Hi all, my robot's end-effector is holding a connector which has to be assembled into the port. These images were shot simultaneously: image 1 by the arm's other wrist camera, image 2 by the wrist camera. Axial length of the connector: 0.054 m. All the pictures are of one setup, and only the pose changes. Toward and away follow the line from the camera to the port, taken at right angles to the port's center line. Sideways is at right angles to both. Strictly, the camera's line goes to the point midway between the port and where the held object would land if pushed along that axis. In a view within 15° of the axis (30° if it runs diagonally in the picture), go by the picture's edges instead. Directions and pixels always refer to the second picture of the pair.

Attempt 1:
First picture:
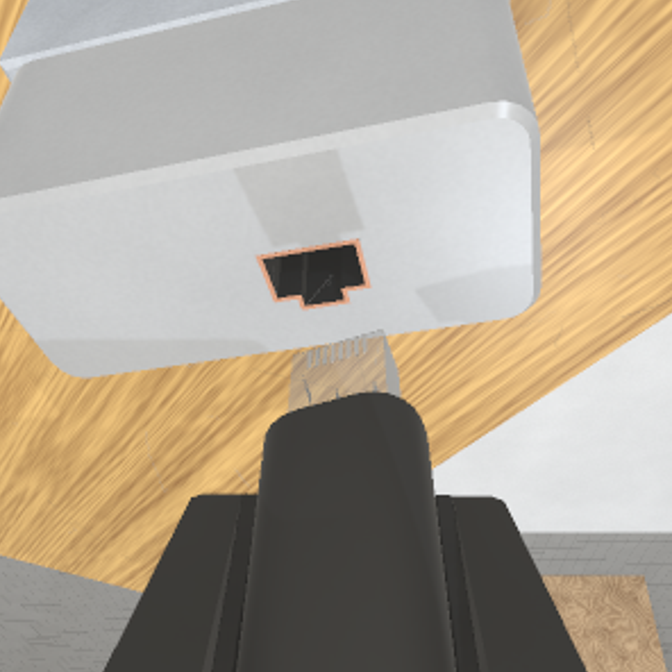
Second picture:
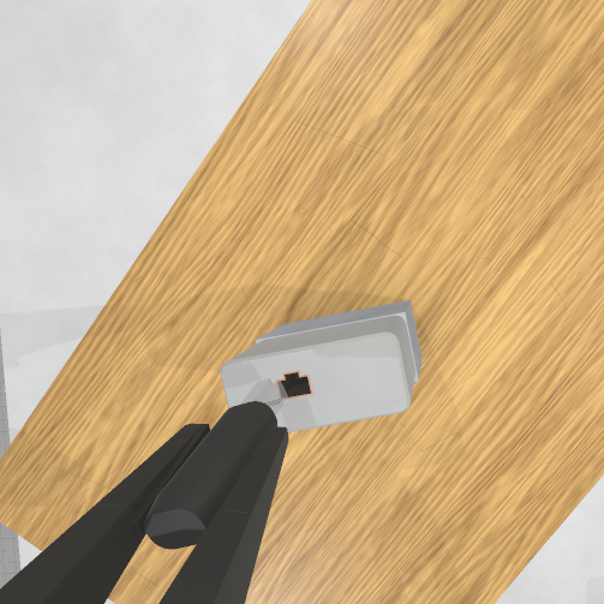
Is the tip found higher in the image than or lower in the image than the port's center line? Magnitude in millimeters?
3.1 mm higher

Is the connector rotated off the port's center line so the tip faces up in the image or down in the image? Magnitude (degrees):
13 deg up

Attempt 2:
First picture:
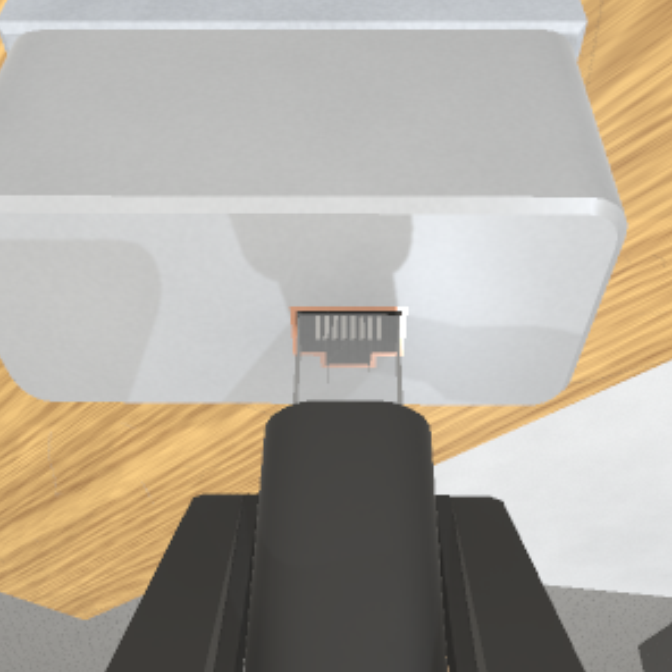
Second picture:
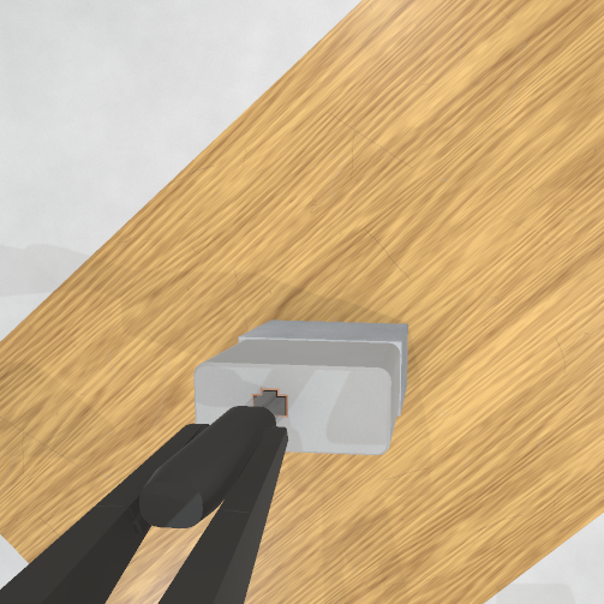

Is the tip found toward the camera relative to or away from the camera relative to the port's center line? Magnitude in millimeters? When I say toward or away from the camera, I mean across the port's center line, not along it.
0.0 mm

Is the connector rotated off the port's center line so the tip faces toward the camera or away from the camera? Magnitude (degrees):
0 deg

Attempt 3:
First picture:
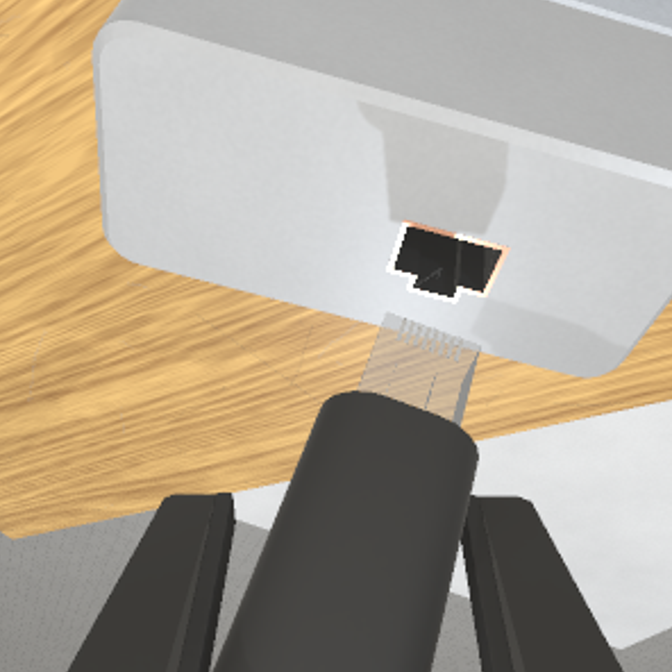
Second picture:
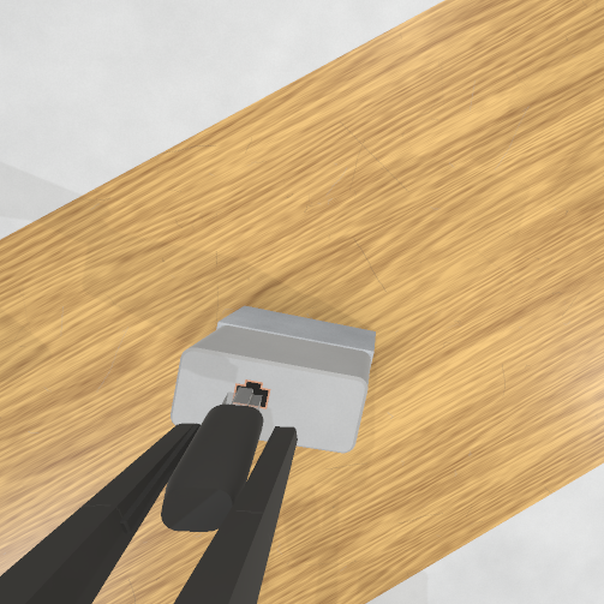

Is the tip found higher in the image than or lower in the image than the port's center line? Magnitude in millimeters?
3.2 mm higher

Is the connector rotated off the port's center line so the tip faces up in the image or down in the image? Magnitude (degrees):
2 deg up

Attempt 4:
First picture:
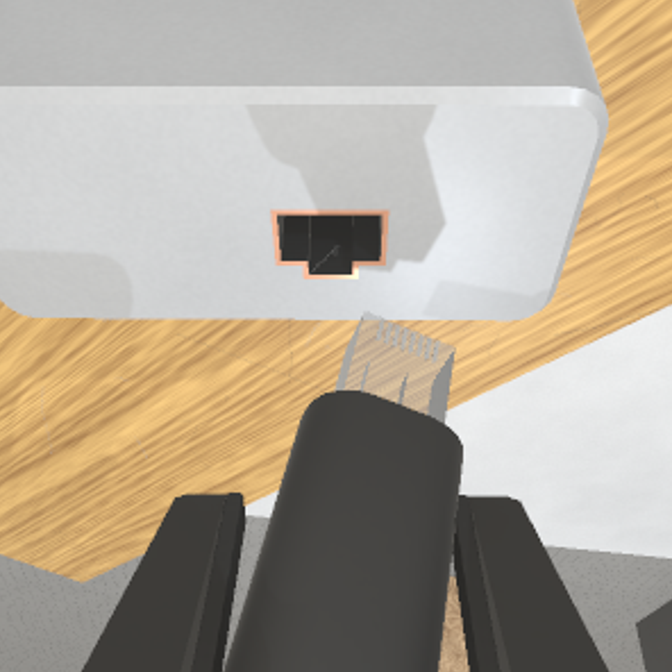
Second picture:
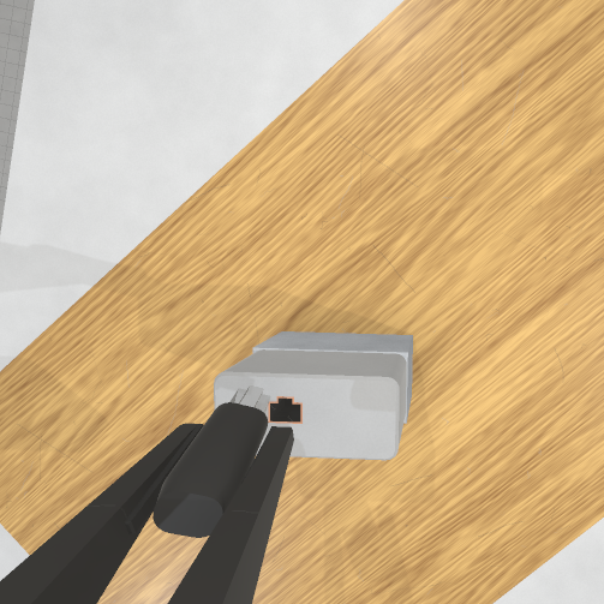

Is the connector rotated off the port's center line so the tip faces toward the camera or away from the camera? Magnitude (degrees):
3 deg away

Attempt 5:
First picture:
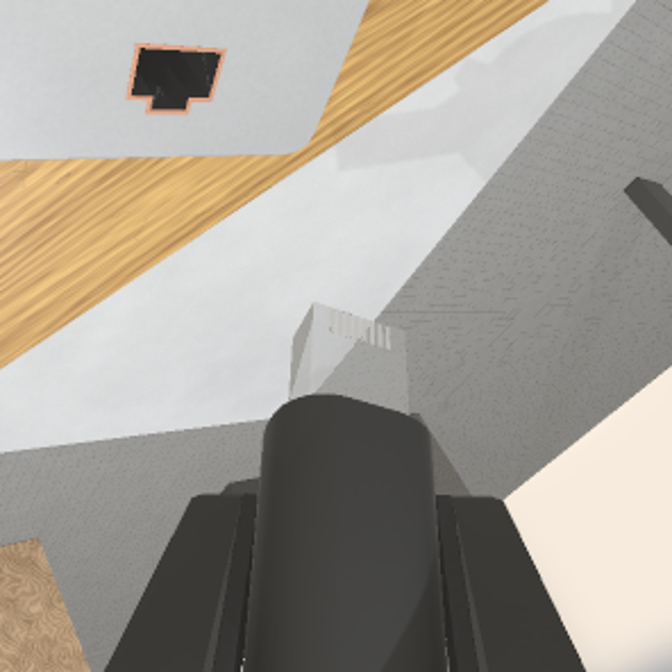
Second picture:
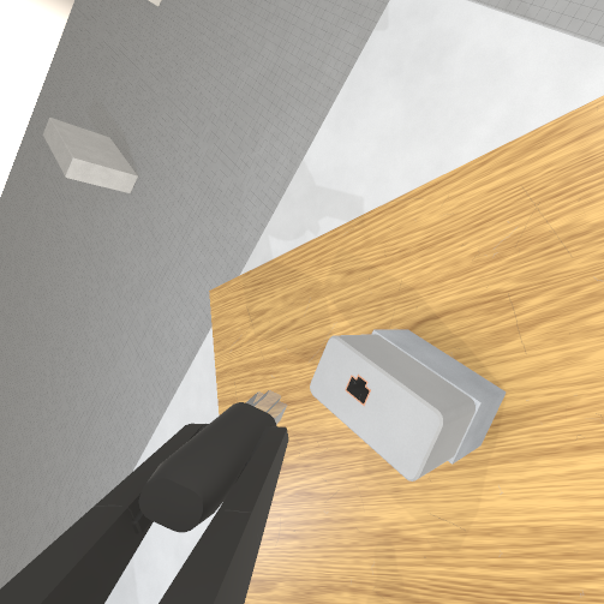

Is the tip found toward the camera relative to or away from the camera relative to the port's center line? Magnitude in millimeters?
1.2 mm away

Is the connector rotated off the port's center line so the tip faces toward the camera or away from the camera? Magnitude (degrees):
25 deg away
